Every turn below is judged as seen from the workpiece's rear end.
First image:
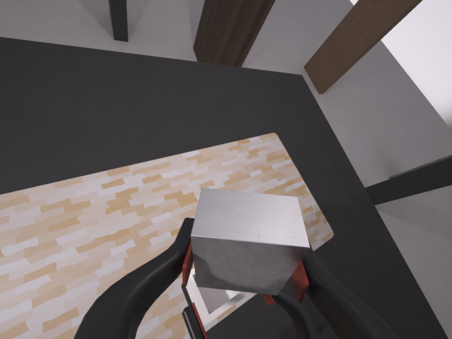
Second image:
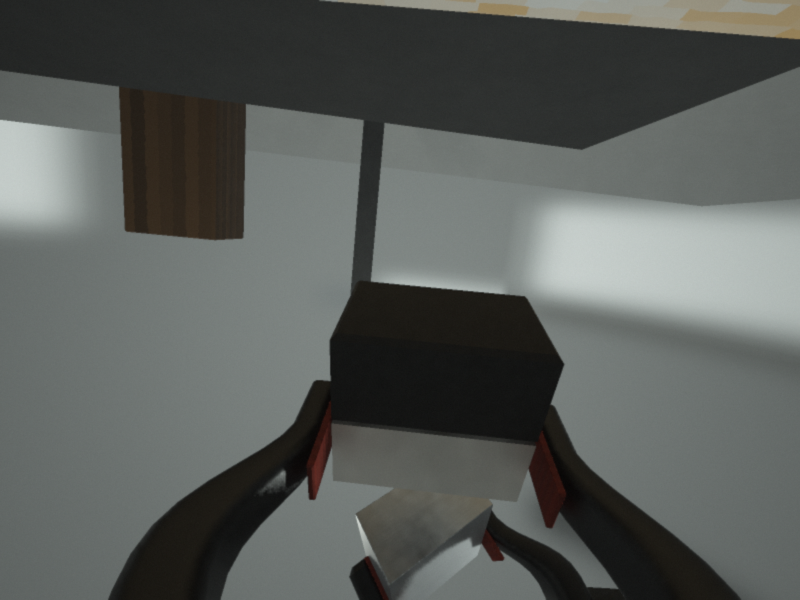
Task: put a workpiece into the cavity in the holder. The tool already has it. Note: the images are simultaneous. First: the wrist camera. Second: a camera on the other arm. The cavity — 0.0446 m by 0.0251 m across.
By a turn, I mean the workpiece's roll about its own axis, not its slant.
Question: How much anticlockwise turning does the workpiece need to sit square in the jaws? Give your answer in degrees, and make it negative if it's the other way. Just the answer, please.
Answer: -2

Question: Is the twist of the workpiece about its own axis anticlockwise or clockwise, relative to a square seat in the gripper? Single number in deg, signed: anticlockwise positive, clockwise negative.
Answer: 2
